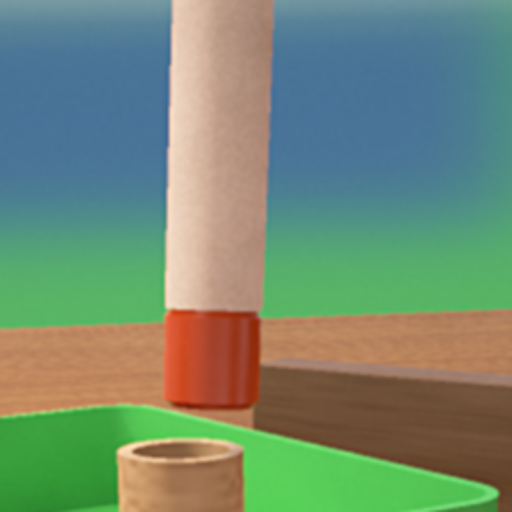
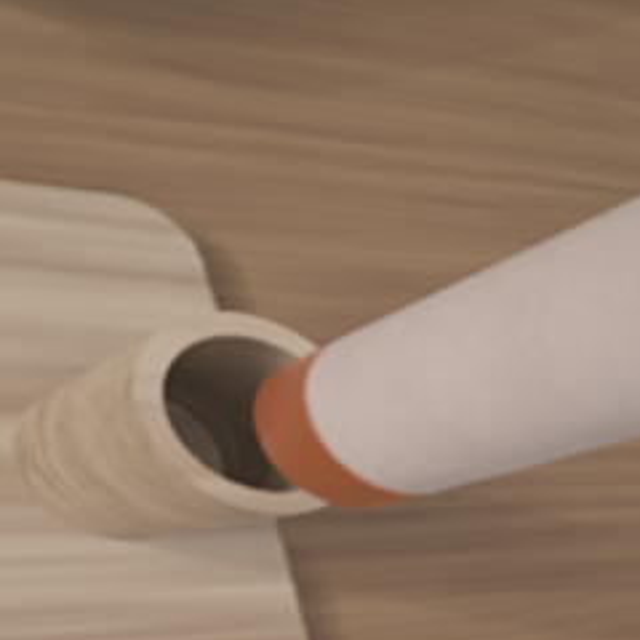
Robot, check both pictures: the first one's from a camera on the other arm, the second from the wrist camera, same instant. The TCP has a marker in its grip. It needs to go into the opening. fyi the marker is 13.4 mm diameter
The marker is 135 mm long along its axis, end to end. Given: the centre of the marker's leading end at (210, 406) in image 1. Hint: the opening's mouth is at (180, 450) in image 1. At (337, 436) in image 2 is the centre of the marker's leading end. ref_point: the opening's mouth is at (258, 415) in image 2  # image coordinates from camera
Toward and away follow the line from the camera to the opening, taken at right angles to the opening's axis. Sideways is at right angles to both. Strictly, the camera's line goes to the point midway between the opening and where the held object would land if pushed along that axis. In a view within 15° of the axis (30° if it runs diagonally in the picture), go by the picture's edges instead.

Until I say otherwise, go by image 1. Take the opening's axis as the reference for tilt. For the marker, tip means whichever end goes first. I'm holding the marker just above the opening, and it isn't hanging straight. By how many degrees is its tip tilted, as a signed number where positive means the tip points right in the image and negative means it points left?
-3°
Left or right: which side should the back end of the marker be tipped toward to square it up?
Left
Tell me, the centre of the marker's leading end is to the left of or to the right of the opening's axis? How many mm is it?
right, 4.4 mm
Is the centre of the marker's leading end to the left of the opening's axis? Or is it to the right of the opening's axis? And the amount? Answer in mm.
right, 4.4 mm
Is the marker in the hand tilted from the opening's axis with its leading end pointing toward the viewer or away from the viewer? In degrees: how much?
toward, 3 degrees
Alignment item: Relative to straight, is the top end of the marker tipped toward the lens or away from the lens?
The top end is tipped 3° away from the lens.
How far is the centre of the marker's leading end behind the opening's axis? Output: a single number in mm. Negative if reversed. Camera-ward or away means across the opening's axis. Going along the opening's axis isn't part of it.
-1.8
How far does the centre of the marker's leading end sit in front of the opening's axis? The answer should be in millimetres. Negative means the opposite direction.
1.8
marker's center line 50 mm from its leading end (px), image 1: (222, 33)
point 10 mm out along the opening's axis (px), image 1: (179, 380)
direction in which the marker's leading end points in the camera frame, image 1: [-0.03, 0.98, 0.18]
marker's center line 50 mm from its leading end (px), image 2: (606, 339)
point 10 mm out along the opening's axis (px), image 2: (291, 403)
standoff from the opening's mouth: 6.4 mm
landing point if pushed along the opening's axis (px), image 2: (315, 443)
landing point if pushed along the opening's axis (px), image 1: (211, 451)
